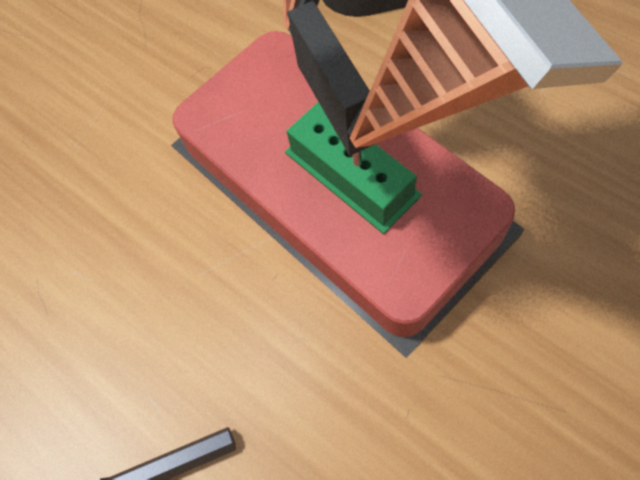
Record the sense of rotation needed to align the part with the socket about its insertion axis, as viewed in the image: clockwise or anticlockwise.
anticlockwise

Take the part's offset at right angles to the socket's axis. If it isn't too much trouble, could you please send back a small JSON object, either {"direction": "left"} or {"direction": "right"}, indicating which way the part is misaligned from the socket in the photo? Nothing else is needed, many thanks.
{"direction": "left"}

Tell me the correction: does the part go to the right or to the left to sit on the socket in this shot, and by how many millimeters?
To the right, 3 millimeters

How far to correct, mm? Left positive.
-3 mm

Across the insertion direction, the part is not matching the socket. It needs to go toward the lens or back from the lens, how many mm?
Toward the lens, 4 mm.

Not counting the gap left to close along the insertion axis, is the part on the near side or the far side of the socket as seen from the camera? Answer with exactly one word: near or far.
far
